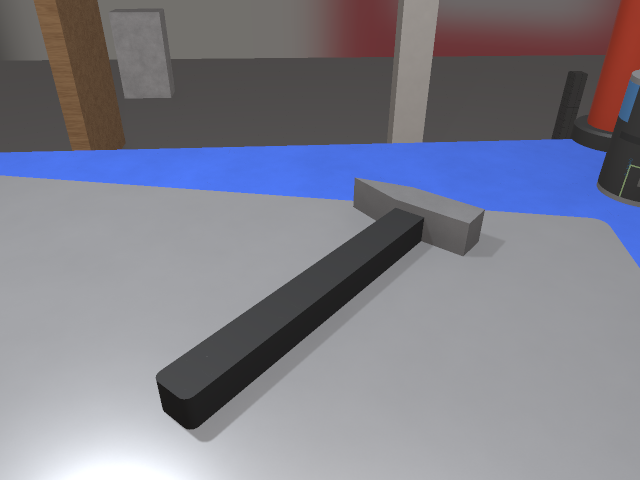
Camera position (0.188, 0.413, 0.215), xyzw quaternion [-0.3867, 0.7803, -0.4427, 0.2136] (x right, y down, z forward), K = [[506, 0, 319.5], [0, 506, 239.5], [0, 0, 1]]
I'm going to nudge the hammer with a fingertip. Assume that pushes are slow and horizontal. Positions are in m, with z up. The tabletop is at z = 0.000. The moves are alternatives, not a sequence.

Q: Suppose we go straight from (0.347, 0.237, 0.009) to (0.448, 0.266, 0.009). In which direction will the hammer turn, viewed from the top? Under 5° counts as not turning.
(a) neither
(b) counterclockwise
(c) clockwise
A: c

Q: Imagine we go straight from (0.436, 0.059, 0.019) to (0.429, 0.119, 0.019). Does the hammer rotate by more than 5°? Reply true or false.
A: false
